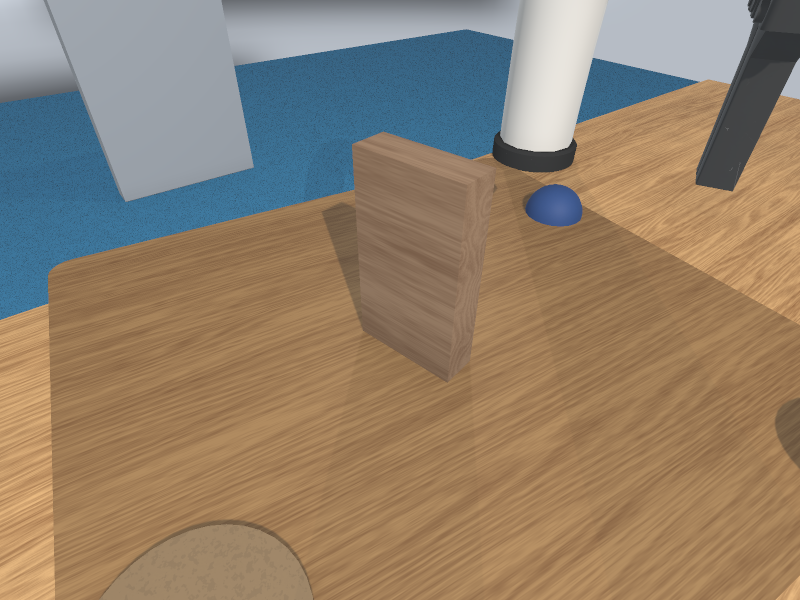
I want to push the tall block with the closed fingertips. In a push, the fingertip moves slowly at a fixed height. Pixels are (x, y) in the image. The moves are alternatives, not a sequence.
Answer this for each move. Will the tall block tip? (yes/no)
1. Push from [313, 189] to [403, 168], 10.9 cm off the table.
yes
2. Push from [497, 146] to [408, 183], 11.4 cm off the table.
yes
